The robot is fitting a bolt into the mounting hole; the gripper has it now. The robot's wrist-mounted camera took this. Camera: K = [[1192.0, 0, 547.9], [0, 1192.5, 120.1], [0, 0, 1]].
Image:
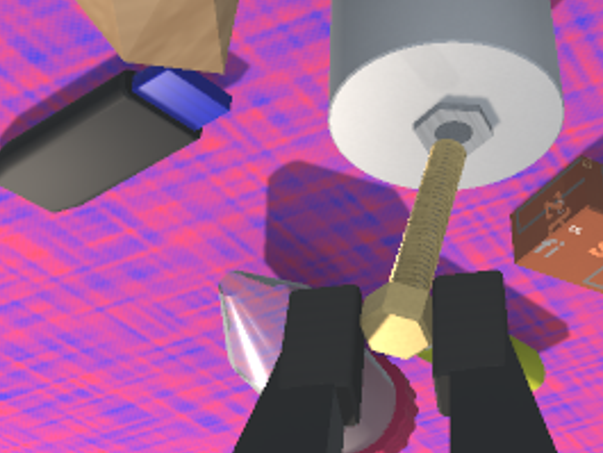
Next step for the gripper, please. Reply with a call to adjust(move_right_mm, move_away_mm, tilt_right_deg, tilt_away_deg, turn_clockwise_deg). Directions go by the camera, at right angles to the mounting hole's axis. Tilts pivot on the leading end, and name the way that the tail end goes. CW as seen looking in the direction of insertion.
adjust(1.0, 8.1, 13, 13, 0)
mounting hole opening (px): (453, 133)
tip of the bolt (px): (449, 151)
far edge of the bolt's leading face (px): (449, 165)
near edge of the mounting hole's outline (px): (453, 121)
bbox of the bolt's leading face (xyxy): [431, 138, 466, 165]
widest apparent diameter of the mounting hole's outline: 38 px
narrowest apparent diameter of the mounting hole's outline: 24 px
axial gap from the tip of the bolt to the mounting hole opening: 10.3 mm
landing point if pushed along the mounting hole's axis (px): (446, 103)
